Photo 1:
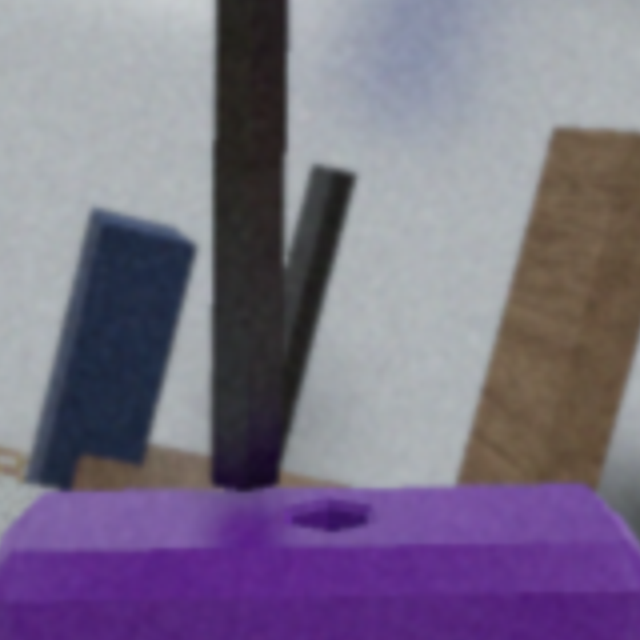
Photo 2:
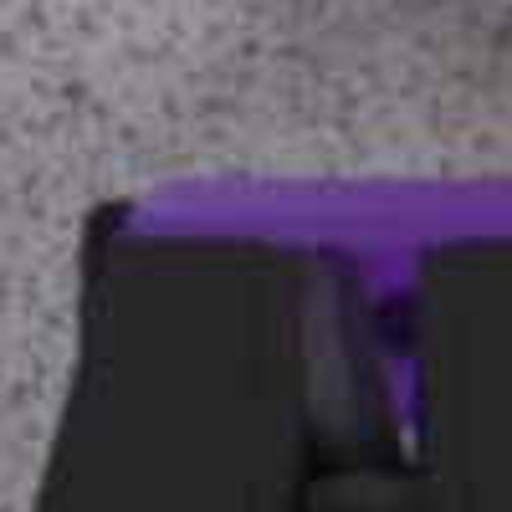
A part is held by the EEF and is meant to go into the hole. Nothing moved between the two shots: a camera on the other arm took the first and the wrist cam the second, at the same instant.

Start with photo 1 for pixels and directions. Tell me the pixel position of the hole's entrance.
(329, 514)
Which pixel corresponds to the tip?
(244, 481)
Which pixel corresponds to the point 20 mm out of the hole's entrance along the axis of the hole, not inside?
(329, 225)
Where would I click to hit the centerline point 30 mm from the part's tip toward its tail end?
(250, 54)
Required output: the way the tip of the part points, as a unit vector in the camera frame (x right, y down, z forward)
[-0.02, 0.98, 0.21]
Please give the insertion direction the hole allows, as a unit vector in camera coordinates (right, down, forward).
[0.00, 0.98, 0.19]
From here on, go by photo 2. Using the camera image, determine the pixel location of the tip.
(326, 275)
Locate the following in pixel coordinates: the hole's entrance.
(400, 325)
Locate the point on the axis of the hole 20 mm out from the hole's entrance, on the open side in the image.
(412, 376)
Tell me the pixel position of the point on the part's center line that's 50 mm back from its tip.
(350, 438)
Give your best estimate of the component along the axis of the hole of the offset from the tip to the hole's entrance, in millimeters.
1 mm
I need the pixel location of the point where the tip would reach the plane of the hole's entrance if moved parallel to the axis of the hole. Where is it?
(326, 272)
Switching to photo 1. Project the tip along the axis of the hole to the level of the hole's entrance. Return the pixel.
(244, 497)
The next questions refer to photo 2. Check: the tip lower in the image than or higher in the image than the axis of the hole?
higher
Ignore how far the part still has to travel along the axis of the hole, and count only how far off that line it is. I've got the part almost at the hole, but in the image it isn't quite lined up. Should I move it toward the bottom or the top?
bottom
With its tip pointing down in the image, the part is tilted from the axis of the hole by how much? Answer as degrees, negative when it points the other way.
-1.4
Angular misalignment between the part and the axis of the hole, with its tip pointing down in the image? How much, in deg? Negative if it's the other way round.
-1.4
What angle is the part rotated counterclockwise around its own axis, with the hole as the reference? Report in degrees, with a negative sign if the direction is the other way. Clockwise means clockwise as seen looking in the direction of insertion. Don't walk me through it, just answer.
2.4
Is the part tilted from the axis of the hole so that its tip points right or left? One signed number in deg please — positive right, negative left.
-1.4
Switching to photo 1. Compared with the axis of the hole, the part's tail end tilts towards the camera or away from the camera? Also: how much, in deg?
towards, 1.3°
